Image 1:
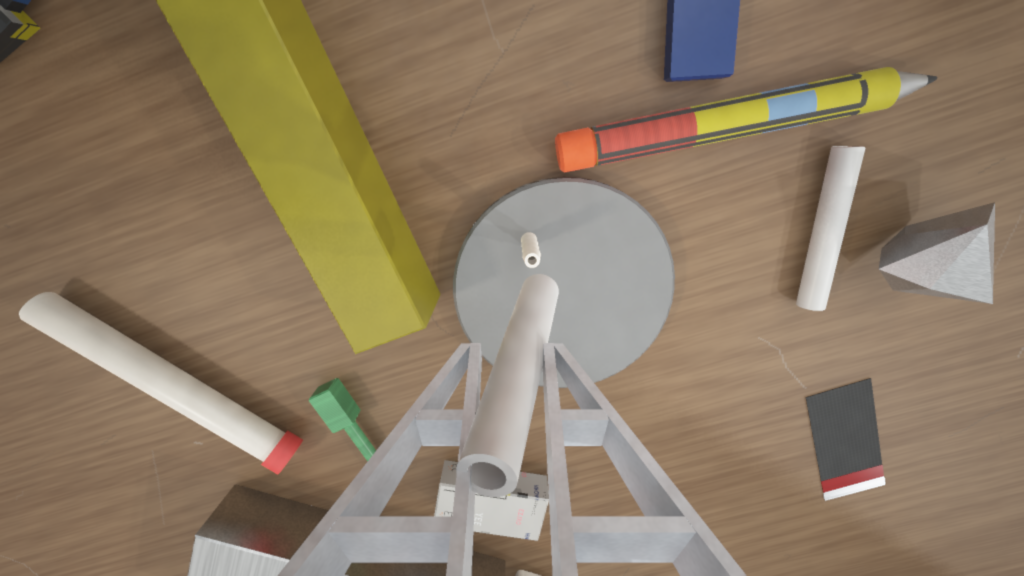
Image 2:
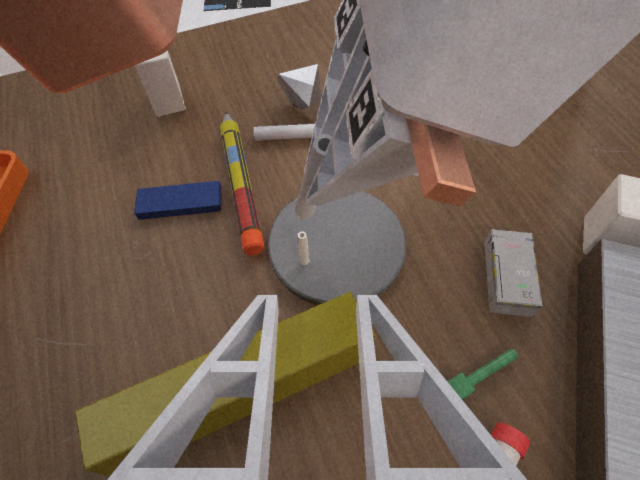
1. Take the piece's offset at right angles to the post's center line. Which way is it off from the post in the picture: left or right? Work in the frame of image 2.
Right
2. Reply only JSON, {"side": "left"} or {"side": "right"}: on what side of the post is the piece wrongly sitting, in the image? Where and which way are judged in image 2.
{"side": "right"}
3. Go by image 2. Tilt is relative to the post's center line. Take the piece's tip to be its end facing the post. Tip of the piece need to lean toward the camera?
Yes
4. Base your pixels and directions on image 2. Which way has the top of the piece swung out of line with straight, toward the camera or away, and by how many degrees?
Toward the camera, 12°
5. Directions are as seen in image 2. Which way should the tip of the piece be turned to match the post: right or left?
Right
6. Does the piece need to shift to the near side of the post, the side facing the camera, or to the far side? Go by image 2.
near
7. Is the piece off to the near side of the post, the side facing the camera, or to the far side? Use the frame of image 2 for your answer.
far
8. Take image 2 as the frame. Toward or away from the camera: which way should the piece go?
Toward the camera
